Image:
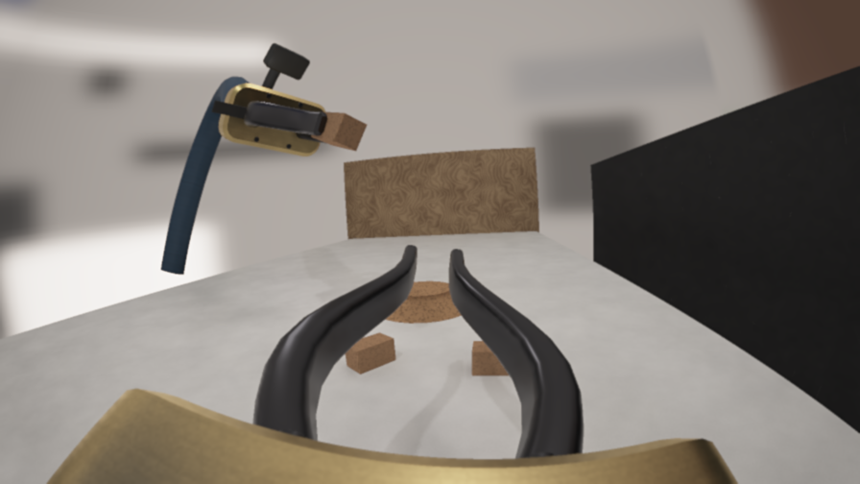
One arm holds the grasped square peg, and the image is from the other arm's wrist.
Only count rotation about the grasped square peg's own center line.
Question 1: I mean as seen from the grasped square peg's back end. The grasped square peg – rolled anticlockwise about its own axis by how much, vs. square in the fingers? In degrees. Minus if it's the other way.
7.1
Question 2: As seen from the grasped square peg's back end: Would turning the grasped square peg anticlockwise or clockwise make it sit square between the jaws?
Clockwise
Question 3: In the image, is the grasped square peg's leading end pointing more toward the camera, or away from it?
Toward
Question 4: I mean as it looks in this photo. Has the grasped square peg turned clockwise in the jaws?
Yes
